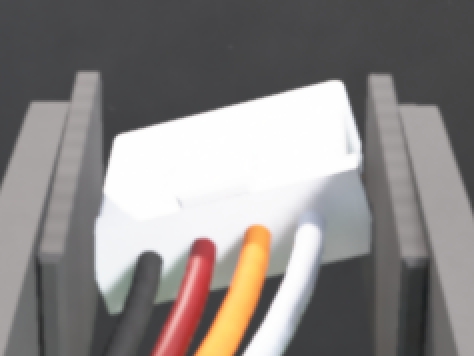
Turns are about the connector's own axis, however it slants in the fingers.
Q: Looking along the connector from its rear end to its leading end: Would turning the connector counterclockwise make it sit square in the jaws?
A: no
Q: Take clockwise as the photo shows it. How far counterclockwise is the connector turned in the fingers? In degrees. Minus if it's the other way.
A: 17
